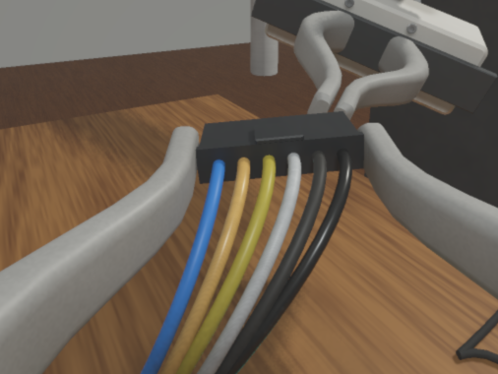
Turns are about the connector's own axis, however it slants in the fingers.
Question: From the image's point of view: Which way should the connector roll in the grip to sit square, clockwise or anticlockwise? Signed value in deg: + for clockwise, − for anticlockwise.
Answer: 4
